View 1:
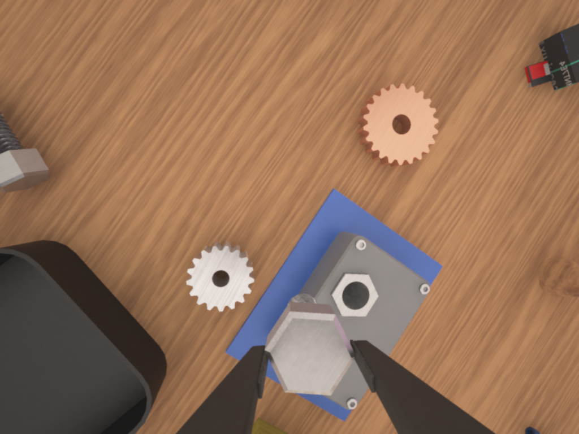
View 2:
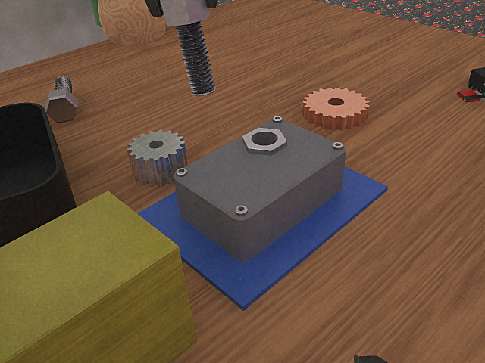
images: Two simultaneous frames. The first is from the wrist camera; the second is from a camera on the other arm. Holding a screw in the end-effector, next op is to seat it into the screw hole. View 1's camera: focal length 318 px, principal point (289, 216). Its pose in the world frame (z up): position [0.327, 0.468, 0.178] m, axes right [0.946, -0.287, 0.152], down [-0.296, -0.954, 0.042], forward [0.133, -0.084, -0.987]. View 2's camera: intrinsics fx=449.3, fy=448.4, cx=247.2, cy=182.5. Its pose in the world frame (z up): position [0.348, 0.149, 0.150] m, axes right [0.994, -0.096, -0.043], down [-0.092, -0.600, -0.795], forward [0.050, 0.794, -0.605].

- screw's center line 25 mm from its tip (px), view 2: (194, 52)
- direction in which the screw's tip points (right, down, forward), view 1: [0.00, 0.05, 1.00]
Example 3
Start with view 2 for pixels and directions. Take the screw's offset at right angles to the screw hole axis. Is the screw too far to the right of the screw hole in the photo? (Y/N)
N
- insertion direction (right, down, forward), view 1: [-0.15, -0.04, 0.99]
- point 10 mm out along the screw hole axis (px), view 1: (362, 300)
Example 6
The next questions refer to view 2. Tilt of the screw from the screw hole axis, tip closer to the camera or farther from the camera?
closer
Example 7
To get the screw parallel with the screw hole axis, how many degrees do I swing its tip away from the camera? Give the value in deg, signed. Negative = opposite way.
7.4
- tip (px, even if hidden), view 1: (302, 309)
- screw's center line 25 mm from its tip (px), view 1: (305, 323)
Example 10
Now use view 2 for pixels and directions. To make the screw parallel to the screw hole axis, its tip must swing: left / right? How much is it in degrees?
7.1° left
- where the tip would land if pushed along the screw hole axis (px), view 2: (208, 131)
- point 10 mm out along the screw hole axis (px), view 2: (264, 124)
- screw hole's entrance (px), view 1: (355, 295)
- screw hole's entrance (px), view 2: (264, 138)
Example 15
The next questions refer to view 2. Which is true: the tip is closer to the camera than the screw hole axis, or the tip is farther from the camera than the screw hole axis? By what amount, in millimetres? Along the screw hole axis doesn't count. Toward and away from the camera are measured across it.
12.9 mm farther
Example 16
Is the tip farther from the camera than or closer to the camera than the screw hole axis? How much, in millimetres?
12.9 mm farther
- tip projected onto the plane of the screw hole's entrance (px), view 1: (293, 292)
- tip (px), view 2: (203, 91)
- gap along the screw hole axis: 29.1 mm
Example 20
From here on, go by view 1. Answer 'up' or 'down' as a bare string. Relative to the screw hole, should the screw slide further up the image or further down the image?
down
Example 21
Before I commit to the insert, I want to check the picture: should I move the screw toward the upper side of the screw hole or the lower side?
Move it toward the lower side in the picture.
